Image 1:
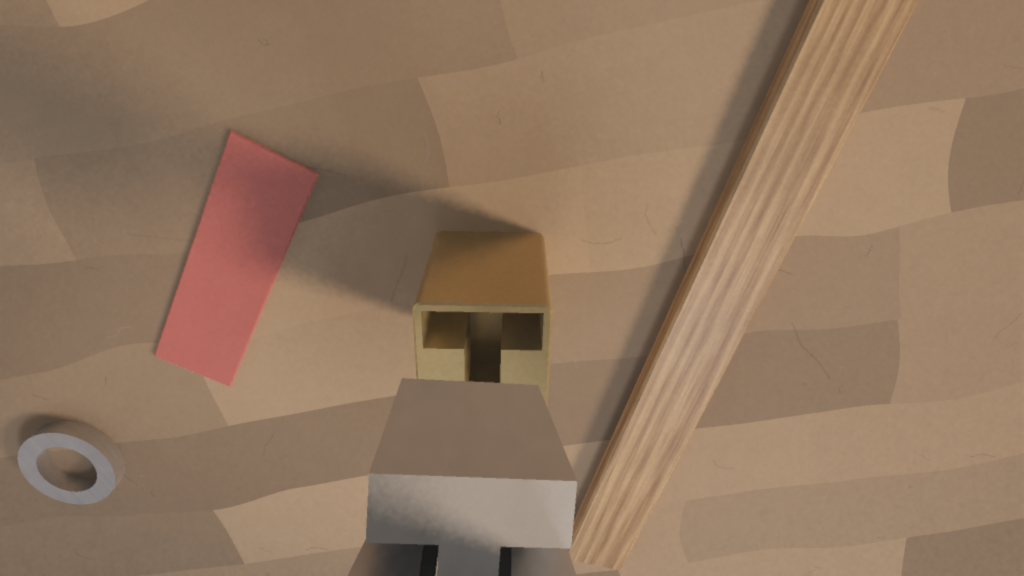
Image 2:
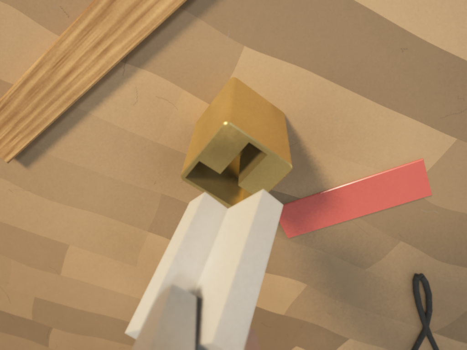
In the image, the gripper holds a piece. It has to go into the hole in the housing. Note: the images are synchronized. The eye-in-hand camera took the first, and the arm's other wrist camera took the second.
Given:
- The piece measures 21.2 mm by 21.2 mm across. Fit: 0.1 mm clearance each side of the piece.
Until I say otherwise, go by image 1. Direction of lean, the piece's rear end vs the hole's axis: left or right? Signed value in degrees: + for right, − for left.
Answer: 3

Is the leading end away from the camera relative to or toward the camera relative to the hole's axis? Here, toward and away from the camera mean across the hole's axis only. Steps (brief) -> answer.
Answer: Image 1: leading end at (466, 446), hole at (482, 363)
Image 2: leading end at (245, 211), hole at (235, 173)
Let g be the gap along the axis, d the offset away from image 1's camera, and s the offset to the right in image 1
s ≈ -1.4 mm
In image 1 it looks 13.1 mm out along the axis: 0.55 g + 0.83 d + 0.01 s = 13.1
In image 2 it looks 9.3 mm out along the axis: 0.57 g - 0.65 d - 0.5 s = 9.3
Solving: g = 18.9 mm, d = 3.3 mm
So: Away

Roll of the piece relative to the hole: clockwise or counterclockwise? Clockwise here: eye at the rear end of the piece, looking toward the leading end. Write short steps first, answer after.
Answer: Across its leading end, its midline runs from (398, 443) to (532, 449)
Matched to the hole, that would run from (398, 448) to (533, 445)
So it's rolled about 4° clockwise
So: Clockwise

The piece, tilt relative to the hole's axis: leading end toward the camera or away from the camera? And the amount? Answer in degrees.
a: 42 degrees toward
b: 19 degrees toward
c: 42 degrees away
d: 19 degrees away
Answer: d

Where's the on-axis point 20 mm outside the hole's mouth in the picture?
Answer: (476, 435)

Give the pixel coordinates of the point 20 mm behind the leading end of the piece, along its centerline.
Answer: (466, 507)

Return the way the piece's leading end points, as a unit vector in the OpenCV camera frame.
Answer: [-0.08, -0.14, 0.99]

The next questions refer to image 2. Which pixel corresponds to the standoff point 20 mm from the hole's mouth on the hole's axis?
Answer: (231, 219)

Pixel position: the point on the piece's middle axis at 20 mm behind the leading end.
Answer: (218, 284)

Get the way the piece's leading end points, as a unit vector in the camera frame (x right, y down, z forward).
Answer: [0.30, -0.70, 0.65]

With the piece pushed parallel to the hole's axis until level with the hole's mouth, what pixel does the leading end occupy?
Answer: (246, 169)

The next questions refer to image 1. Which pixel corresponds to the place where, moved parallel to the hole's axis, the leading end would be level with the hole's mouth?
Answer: (473, 378)
